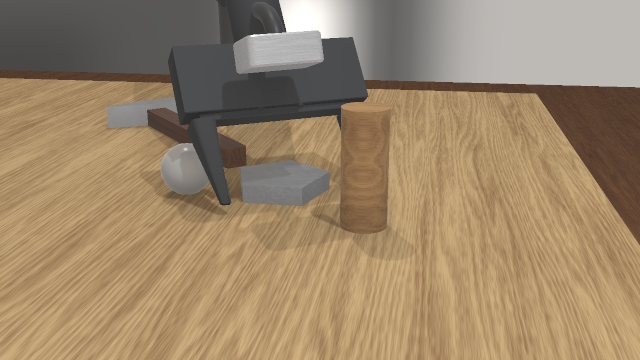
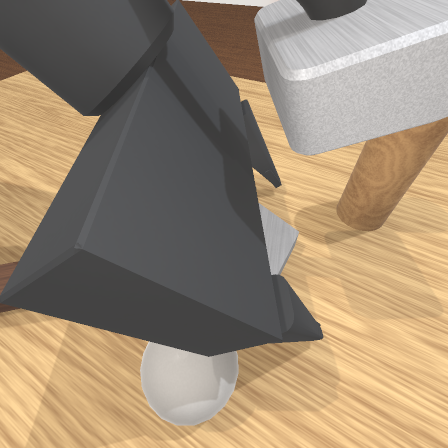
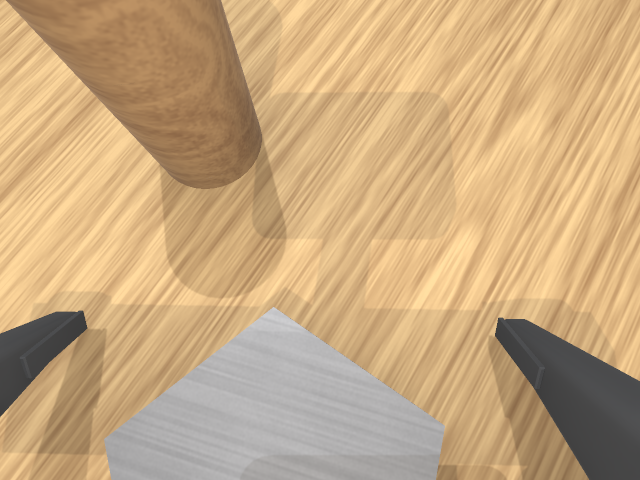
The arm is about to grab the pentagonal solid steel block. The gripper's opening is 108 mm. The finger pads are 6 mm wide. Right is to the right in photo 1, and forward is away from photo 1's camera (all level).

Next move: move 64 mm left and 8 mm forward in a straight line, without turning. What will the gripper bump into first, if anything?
The pentagonal solid steel block
